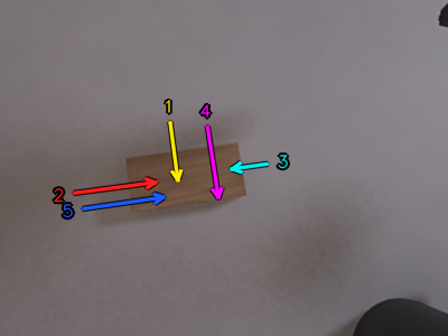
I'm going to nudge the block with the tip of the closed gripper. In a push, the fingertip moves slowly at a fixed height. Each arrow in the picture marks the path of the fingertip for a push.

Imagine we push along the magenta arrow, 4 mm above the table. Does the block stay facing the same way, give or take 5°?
No.
